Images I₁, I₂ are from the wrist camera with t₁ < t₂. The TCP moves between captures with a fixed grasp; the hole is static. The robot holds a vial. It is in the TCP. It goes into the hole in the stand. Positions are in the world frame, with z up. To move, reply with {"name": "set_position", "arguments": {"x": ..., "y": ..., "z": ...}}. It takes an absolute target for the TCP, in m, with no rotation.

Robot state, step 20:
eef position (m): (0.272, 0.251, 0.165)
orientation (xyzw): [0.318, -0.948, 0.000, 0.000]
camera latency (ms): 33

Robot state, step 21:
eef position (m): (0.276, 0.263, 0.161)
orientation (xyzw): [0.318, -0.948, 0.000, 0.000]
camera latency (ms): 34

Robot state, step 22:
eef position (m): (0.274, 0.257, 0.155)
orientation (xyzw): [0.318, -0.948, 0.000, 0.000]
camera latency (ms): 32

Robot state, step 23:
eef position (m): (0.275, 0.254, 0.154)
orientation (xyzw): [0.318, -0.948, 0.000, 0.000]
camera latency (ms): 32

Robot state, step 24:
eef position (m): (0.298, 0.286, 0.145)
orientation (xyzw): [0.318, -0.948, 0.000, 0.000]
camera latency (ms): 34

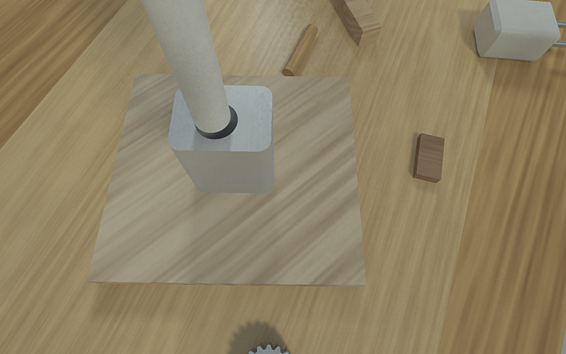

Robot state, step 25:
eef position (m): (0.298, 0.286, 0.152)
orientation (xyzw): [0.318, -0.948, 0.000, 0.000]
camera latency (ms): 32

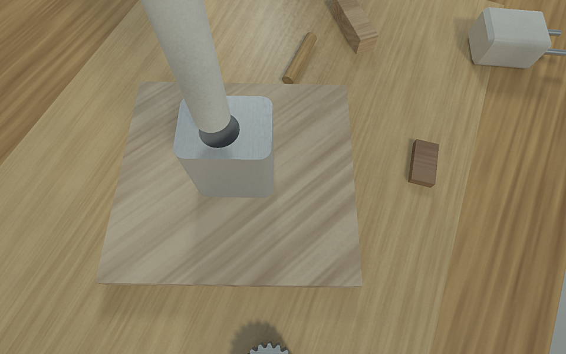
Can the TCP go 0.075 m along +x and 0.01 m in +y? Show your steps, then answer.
Now at (0.298, 0.286, 0.152)
Move by (0.075, 0.010, 0.000)
x: 0.298 + 0.075 = 0.373
y: 0.286 + 0.010 = 0.296
z: 0.152 + 0.000 = 0.152
Final answer: {"name": "set_position", "arguments": {"x": 0.373, "y": 0.296, "z": 0.152}}

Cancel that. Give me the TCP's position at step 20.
(0.272, 0.251, 0.165)

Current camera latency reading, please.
32 ms

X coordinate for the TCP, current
0.298
